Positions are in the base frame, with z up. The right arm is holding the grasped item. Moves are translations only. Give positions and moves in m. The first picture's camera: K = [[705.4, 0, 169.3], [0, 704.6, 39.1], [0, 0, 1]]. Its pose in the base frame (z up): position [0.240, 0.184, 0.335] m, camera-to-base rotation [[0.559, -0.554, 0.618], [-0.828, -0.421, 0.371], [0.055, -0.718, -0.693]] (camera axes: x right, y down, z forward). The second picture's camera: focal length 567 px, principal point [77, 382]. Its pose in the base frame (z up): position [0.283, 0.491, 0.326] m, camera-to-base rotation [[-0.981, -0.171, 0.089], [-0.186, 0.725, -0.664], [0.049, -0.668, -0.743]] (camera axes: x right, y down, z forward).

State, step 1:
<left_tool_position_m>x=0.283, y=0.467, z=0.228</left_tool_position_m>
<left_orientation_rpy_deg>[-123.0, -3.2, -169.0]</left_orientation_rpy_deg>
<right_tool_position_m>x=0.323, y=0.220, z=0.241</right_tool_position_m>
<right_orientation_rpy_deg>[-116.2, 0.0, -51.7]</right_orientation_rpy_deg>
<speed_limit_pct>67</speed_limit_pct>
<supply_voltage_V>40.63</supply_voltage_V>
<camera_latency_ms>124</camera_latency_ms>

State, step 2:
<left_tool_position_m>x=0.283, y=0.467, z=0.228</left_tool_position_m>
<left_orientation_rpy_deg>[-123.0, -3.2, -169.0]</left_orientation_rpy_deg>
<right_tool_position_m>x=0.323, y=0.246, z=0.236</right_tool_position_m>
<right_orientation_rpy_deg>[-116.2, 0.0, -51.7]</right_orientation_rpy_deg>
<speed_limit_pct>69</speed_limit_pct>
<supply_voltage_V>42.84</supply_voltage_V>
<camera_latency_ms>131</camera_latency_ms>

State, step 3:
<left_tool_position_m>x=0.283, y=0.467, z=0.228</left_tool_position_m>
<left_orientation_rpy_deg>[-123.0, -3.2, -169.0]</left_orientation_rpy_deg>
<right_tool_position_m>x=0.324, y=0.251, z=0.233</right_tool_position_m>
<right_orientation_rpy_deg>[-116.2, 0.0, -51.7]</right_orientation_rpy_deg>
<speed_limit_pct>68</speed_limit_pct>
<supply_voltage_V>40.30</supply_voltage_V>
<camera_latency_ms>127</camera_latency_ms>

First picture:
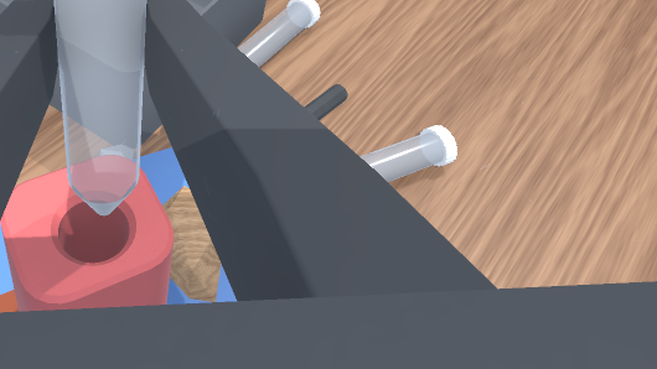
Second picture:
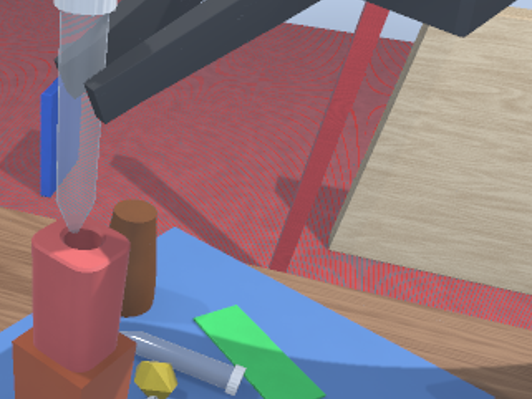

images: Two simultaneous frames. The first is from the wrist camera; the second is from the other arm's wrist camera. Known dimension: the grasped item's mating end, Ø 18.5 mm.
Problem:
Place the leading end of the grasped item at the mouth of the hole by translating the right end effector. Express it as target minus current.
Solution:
x=-0.005, y=0.000, z=-0.003

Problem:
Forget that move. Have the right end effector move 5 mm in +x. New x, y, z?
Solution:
x=0.329, y=0.251, z=0.233

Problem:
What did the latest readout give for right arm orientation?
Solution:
[-116.2, 0.0, -51.7]

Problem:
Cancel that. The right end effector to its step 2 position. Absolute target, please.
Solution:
x=0.323, y=0.246, z=0.236
